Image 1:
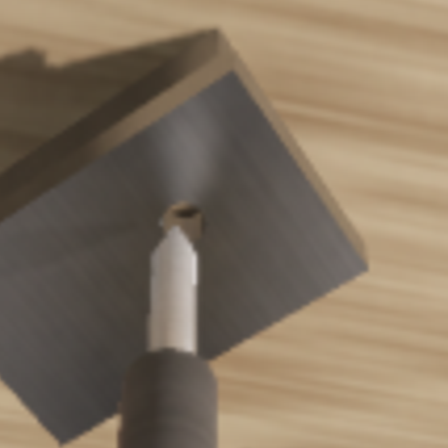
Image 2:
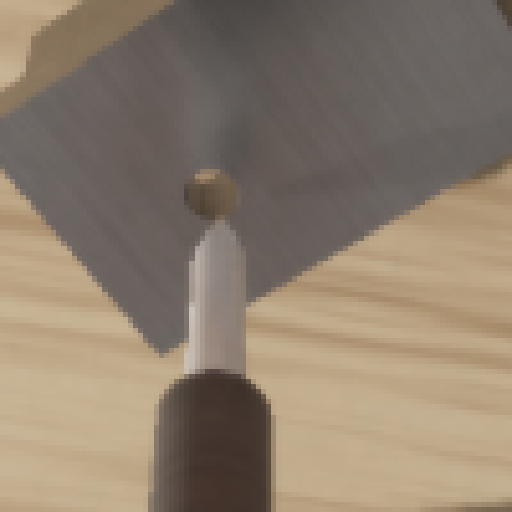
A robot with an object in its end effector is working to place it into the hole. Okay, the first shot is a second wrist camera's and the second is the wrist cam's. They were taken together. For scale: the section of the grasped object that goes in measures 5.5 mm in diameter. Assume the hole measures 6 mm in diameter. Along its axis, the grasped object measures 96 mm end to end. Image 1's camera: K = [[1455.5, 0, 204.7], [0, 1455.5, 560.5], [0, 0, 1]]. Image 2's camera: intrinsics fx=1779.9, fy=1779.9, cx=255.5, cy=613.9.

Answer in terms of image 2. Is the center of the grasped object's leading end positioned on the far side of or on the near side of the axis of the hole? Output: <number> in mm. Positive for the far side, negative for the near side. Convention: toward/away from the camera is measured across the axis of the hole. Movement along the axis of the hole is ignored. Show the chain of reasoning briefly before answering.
Image 2: leading end at [221, 220], hole at [211, 195]
Image 1: leading end at [175, 227], hole at [184, 223]
Let g be the gap along the axis, d the offset away from image 2's camera, and s the offset to the right in image 2
s ≈ 1.1 mm
In image 2 it looks 2.7 mm out along the axis: 0.48 g + 0.88 d - 0.01 s = 2.7
In image 1 it looks 0.6 mm out along the axis: 0.45 g - 0.89 d - 0.01 s = 0.6
Solving: g = 3.6 mm, d = 1.1 mm
So: 1.1

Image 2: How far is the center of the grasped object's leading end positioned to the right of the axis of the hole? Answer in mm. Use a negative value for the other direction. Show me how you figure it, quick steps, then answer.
Leading end at [221, 220], hole at [211, 195]
Gap along the axis ≈ 3.5 mm
Pushed straight in, it lands at [221, 204]
Its miss has a component of 10.2 px right
Scale that way ≈ 9.1 px/mm
Offset = 10.2 / 9.1 = 1.1 mm
So: 1.1

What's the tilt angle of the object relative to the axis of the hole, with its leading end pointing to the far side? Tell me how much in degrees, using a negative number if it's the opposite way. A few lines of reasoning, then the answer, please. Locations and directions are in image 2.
If it were straight, the object would be seen about 29° from end-on
It's seen about 28° from end-on
Its back end leans 29 - 28 = 1° to the near side, so its leading end points to the far side
So: 1

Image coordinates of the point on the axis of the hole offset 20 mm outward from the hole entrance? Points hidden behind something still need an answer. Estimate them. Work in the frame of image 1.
[181, 298]

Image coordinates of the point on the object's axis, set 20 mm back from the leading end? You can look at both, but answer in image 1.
[172, 307]

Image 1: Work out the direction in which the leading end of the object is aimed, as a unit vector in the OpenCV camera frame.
[0.00, -0.65, 0.76]

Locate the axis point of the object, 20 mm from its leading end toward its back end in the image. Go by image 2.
[217, 317]

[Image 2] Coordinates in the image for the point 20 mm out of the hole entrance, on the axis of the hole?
[207, 291]

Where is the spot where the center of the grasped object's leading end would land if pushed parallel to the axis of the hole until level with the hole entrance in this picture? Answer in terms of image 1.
[176, 215]
